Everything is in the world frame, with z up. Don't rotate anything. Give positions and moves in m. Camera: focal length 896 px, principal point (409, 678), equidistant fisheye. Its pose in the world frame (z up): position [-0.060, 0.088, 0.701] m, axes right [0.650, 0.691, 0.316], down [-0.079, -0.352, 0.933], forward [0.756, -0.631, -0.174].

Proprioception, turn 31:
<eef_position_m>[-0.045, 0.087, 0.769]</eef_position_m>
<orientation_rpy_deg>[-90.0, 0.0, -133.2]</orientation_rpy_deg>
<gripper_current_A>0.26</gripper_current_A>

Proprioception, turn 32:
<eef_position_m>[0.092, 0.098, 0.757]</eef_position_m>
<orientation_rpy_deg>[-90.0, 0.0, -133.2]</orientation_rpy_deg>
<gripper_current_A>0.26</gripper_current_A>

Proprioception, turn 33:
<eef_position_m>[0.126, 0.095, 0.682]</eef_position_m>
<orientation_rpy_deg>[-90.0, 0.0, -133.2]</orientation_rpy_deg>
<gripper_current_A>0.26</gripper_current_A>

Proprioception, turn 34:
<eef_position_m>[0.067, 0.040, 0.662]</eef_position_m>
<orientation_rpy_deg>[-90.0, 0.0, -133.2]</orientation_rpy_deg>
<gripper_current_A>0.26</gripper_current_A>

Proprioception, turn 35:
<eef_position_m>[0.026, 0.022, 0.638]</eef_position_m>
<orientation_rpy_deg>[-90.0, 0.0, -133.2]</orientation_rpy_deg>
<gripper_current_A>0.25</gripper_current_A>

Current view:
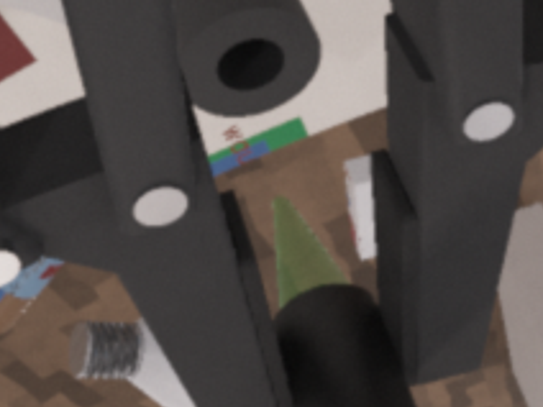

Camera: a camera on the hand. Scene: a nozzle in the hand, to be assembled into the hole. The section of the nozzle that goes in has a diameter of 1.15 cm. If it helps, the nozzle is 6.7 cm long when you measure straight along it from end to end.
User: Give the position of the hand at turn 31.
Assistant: [-0.045, 0.087, 0.769]
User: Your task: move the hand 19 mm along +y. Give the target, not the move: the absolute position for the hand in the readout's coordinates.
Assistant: [0.026, 0.041, 0.638]
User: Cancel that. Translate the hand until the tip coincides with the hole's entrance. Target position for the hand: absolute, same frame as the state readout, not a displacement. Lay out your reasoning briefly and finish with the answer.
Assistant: Now at [0.026, 0.022, 0.638]
Move by [0.002, 0.002, -0.034]
x: 0.026 + 0.002 = 0.028
y: 0.022 + 0.002 = 0.024
z: 0.638 - 0.034 = 0.604
So: [0.028, 0.024, 0.604]
